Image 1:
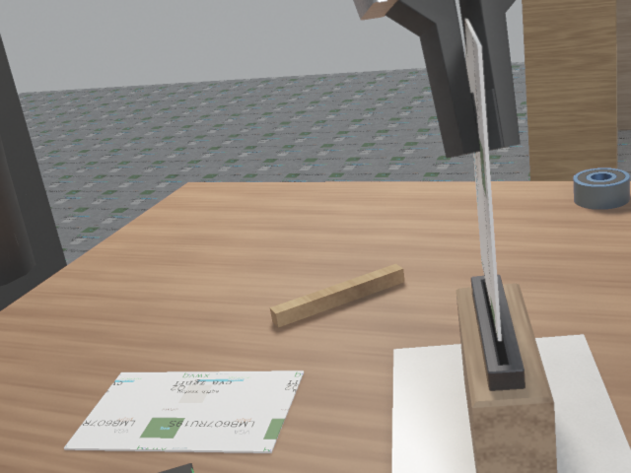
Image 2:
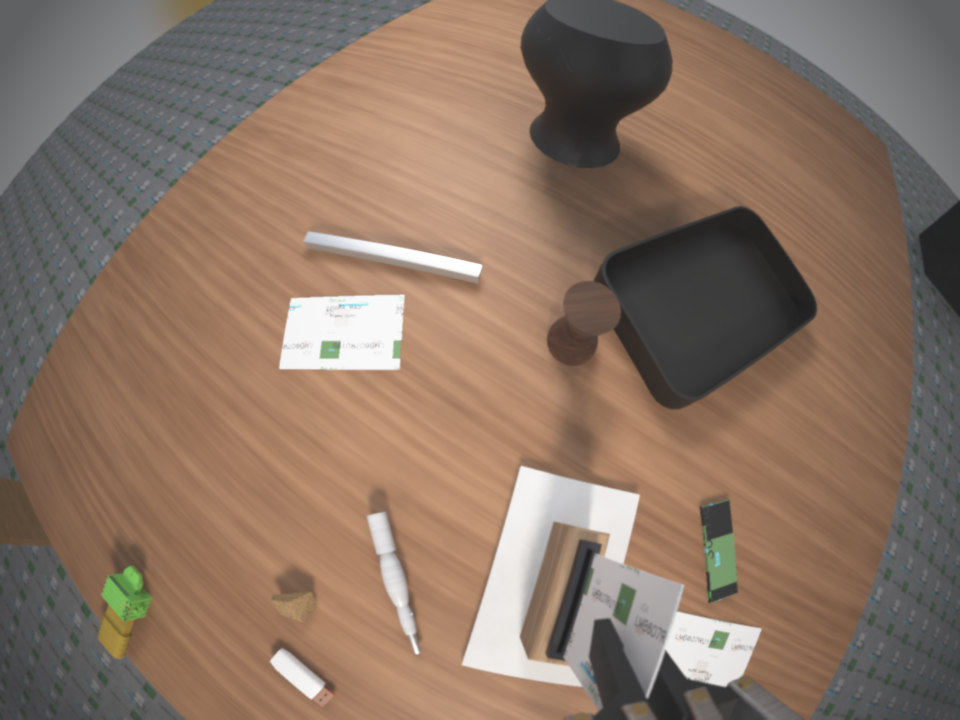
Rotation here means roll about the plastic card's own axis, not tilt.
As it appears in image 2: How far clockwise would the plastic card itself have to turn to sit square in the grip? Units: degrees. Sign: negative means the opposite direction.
-16
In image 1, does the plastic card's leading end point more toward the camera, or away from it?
Away
